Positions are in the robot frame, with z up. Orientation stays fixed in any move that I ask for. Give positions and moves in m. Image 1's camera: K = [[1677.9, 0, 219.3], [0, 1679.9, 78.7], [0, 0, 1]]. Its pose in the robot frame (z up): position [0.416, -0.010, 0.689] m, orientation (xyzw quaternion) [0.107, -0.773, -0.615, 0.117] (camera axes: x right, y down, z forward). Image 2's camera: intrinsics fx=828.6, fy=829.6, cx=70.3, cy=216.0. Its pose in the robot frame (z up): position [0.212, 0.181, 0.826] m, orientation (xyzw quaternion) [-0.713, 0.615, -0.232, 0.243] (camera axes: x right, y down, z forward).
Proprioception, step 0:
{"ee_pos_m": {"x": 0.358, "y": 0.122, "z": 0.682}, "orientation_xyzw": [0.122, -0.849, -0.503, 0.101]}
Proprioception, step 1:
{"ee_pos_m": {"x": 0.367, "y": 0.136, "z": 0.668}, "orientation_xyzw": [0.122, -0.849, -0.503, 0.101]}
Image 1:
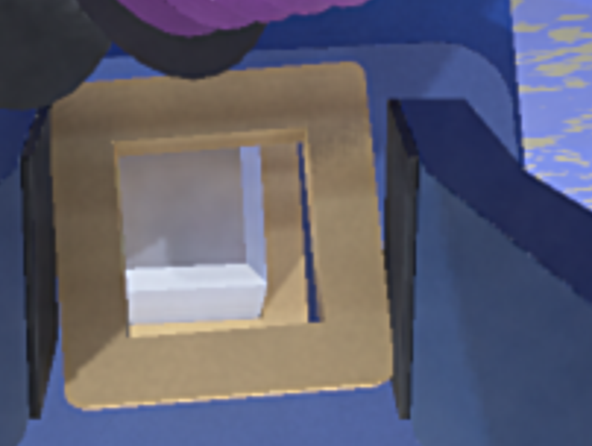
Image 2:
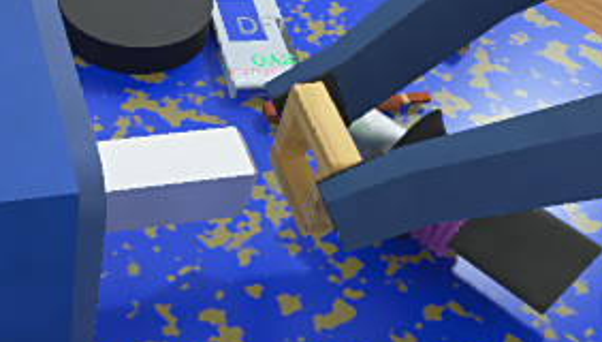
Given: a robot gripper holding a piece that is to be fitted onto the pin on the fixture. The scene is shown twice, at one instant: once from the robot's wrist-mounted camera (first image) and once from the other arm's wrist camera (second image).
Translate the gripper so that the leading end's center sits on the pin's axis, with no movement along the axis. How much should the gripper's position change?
{"x": 0.003, "y": 0.001, "z": -0.005}
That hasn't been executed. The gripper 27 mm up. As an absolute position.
{"x": 0.367, "y": 0.136, "z": 0.695}
